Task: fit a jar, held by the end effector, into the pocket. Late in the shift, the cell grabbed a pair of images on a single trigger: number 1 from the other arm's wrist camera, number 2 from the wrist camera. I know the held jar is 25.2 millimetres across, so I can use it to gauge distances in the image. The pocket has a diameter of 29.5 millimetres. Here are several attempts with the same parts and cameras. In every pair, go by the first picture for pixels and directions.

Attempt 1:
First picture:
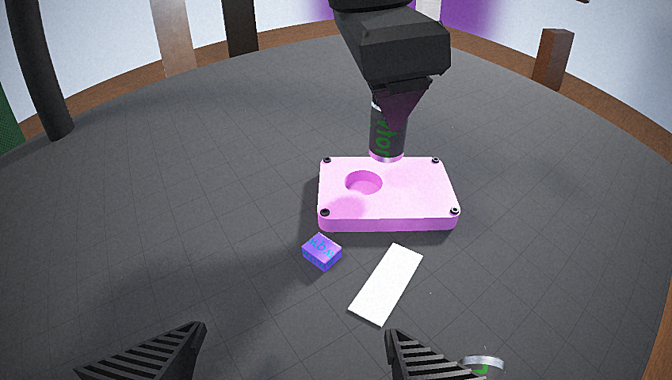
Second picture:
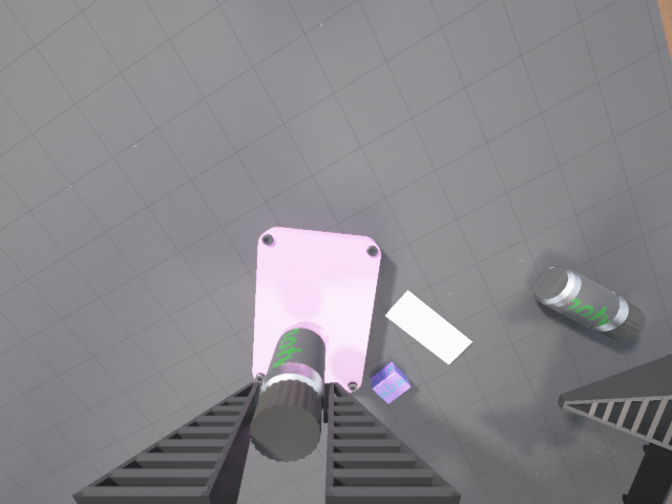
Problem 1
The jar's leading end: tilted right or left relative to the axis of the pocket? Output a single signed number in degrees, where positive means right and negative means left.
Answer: 0

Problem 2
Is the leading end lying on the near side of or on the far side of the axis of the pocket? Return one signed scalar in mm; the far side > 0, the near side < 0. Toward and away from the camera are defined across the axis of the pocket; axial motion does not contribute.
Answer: +3

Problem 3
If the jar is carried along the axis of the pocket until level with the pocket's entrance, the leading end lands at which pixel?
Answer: (383, 181)

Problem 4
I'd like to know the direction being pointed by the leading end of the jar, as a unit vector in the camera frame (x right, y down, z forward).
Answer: [0.01, 0.74, 0.68]

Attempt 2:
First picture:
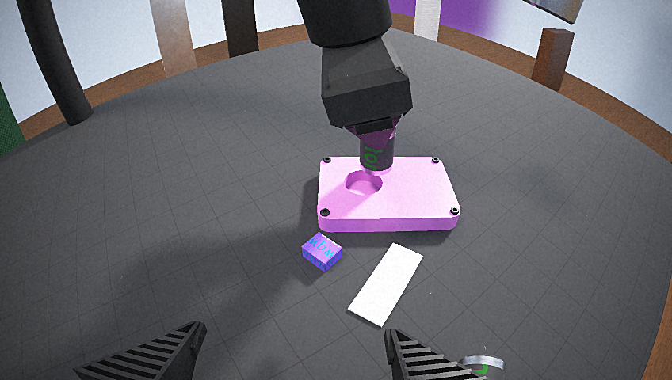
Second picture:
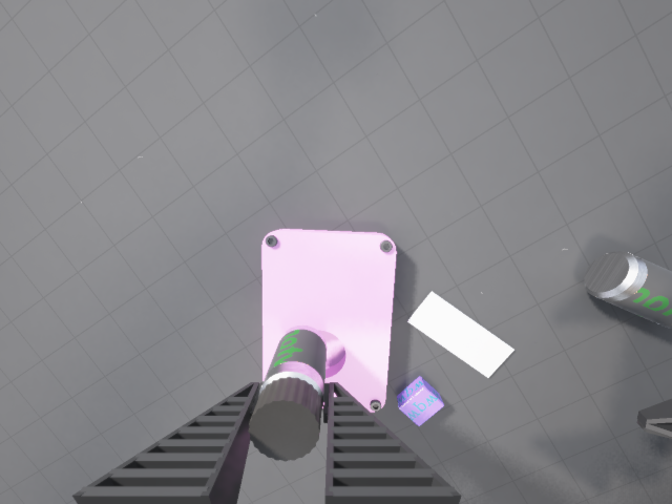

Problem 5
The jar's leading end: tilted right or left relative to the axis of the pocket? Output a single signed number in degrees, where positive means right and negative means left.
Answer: +1

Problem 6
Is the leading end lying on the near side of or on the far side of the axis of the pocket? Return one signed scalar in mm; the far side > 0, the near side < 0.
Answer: +9

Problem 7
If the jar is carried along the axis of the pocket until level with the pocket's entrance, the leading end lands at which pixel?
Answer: (375, 175)

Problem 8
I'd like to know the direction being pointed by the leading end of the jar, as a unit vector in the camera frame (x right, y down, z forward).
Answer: [0.04, 0.69, 0.72]
